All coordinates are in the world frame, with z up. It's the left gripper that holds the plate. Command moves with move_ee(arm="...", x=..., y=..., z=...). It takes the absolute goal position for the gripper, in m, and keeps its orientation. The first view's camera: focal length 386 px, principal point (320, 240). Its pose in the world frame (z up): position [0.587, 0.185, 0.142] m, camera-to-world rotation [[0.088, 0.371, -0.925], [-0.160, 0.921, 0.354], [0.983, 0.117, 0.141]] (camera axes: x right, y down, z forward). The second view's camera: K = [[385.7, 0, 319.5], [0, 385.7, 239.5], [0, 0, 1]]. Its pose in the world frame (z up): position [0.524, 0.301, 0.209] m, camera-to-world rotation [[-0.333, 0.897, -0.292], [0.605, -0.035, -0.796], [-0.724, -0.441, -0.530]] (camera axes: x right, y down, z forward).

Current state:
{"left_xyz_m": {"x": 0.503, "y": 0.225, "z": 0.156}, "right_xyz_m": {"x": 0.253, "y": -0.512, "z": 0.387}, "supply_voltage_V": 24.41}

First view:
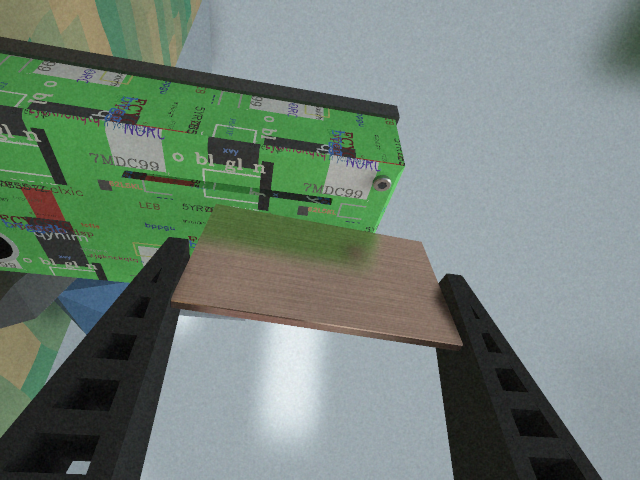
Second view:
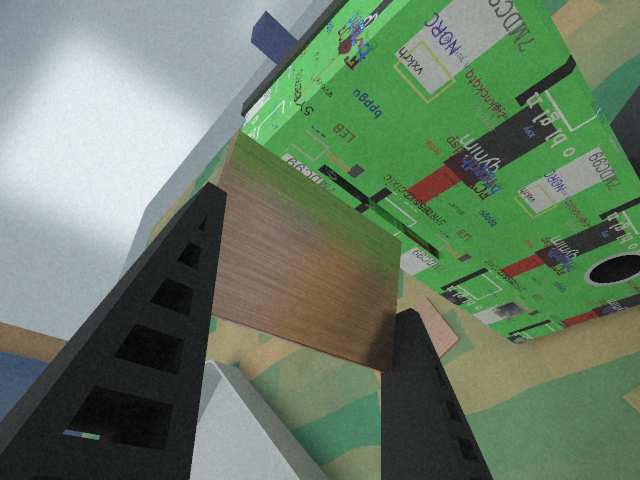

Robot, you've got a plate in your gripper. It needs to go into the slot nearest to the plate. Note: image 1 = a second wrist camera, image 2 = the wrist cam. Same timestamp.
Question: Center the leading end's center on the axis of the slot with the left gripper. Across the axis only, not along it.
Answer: move_ee(arm="left", x=0.503, y=0.224, z=0.128)
